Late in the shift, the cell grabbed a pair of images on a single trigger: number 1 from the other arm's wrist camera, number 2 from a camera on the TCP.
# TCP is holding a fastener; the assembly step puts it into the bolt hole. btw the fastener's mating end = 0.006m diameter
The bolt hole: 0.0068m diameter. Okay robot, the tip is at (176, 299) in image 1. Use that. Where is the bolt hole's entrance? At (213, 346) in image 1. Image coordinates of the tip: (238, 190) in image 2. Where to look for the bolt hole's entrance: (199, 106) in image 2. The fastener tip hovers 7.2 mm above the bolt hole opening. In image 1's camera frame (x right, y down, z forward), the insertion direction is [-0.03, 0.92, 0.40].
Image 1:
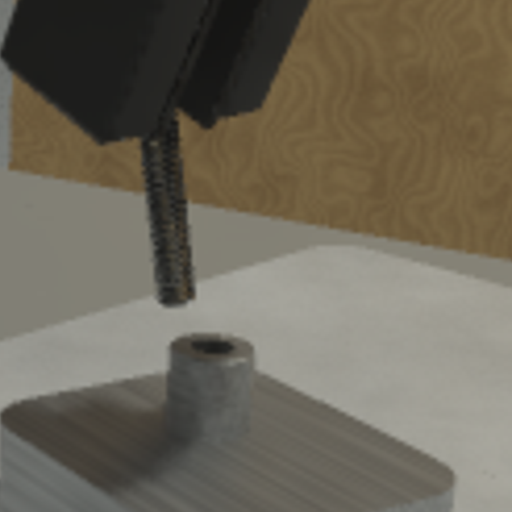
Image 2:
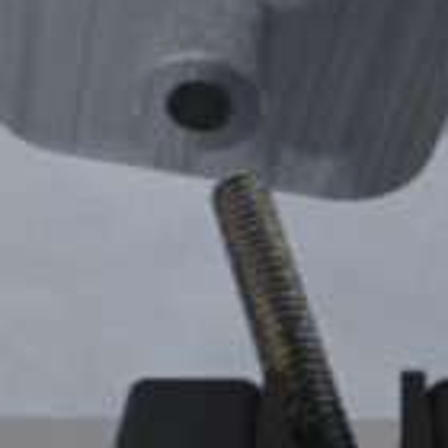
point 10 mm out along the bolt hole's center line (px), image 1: (218, 283)
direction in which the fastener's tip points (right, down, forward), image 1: [0.14, 0.81, 0.57]
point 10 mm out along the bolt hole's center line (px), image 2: (192, 177)
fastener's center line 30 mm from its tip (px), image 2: (315, 430)
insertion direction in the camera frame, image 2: [0.00, -0.72, 0.69]
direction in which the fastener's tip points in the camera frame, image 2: [-0.26, -0.68, 0.68]
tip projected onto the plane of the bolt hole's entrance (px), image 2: (242, 140)
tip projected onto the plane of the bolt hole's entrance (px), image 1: (173, 344)
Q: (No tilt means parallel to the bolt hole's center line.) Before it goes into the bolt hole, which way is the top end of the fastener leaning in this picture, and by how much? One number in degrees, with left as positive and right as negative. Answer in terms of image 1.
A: 8°
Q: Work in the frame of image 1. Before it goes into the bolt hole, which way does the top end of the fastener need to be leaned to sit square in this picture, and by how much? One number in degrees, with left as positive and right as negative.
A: -8°
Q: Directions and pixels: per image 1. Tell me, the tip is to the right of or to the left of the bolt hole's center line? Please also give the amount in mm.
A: left, 6.0 mm
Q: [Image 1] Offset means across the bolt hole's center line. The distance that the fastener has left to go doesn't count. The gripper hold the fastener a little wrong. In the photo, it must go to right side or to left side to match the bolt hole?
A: Right side
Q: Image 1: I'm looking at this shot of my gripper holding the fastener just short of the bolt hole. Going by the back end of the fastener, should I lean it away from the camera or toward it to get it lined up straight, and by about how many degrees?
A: Away from the camera, 13°
